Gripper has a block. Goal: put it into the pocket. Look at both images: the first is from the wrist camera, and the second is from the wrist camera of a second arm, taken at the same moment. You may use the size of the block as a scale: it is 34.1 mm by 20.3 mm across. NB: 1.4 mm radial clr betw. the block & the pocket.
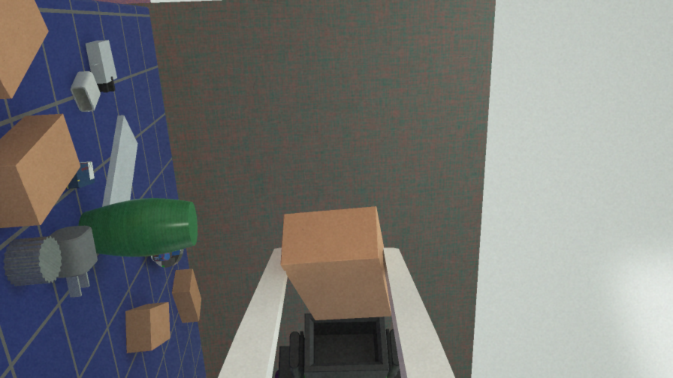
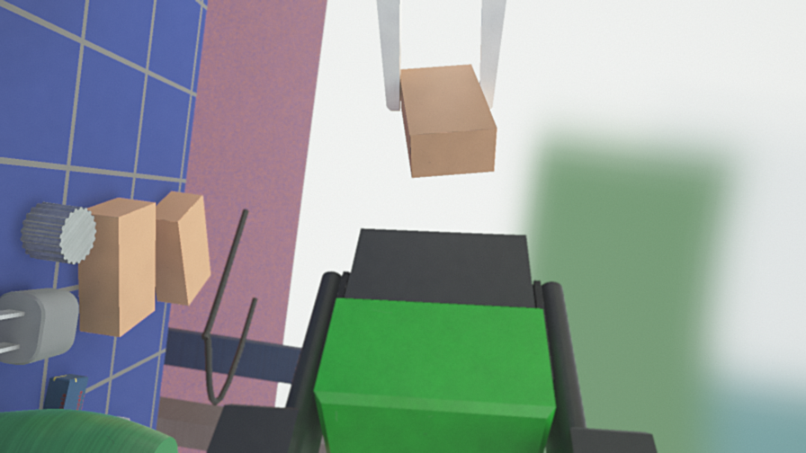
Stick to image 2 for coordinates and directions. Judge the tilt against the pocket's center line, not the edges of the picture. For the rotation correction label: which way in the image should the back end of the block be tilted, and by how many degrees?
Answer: Right, 9.4°
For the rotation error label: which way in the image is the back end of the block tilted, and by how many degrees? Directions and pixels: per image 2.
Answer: Left, 9.4°
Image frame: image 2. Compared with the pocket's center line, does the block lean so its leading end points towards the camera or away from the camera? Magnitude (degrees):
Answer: towards, 0.3 degrees
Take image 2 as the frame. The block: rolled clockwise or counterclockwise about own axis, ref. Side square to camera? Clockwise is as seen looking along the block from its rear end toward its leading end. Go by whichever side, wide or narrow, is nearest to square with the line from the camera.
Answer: counterclockwise
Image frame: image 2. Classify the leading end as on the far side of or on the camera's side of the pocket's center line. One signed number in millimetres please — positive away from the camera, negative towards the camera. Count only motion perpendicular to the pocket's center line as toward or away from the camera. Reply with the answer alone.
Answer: 0.7
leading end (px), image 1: (352, 296)
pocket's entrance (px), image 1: (345, 340)
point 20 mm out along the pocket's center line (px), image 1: (346, 330)
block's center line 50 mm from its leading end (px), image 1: (334, 248)
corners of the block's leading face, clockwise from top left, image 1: (316, 278), (388, 273), (391, 316), (315, 320)
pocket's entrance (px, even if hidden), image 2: (441, 272)
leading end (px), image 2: (453, 154)
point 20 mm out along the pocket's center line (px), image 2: (443, 230)
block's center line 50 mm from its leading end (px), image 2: (438, 96)
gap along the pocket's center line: 68.5 mm
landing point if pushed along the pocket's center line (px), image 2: (448, 274)
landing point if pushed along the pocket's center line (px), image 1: (349, 339)
